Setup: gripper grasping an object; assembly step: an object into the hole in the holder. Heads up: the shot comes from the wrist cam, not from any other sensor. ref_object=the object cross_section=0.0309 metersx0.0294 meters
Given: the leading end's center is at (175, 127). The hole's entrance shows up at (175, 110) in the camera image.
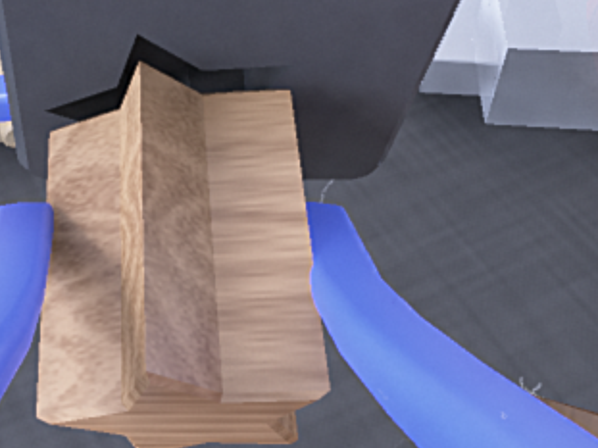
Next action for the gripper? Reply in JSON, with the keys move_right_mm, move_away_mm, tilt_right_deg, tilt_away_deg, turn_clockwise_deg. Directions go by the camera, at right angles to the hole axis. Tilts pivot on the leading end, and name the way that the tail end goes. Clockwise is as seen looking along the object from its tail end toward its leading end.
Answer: {"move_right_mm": 0.0, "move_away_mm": 0.0, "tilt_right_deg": 0, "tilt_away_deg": 0, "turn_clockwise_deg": 0}
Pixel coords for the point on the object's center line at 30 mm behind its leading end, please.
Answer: (186, 358)
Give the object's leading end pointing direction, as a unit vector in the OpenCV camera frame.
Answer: [0.00, -0.82, 0.57]
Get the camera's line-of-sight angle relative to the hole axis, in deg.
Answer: 57°
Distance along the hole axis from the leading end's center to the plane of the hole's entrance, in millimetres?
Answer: 2.6 mm
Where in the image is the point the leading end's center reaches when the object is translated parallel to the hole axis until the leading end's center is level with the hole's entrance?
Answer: (175, 110)
